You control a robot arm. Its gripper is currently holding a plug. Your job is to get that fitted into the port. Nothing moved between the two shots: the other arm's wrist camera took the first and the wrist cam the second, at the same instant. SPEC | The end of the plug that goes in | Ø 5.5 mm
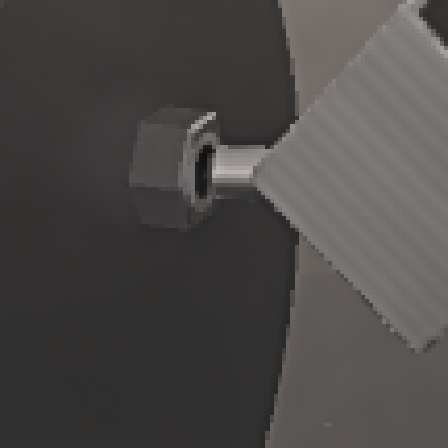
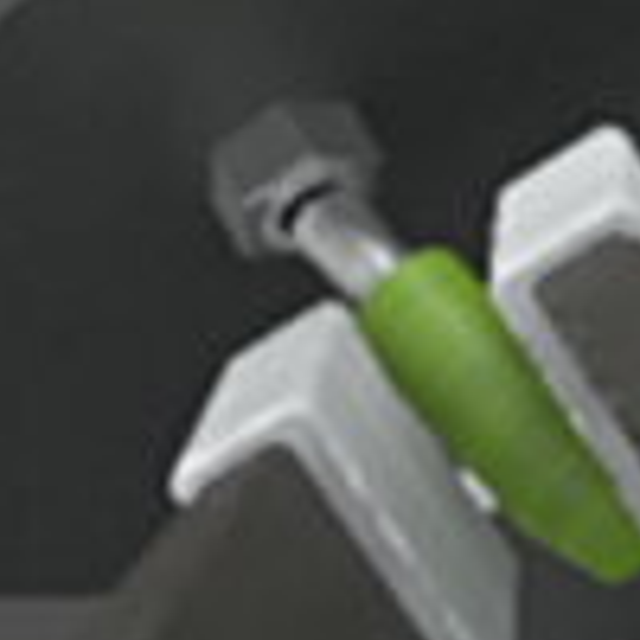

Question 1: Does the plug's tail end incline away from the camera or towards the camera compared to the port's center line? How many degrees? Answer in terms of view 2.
Towards, 3 degrees

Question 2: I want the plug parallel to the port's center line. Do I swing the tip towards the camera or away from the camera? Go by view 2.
Towards

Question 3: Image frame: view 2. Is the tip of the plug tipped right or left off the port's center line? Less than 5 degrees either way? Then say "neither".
Left

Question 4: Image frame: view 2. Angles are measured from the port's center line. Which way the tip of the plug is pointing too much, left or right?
It points too much to the left.
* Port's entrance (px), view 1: (204, 171)
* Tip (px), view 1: (210, 171)
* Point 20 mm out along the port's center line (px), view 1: (385, 195)
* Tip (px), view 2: (318, 212)
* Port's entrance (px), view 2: (313, 209)
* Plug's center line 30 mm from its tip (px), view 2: (571, 478)
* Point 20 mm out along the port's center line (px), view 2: (434, 416)
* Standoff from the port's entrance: 0.5 mm
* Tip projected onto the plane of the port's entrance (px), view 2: (315, 207)
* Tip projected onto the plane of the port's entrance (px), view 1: (205, 170)

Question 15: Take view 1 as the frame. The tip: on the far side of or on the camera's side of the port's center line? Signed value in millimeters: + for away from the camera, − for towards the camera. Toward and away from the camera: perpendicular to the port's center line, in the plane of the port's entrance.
0.2
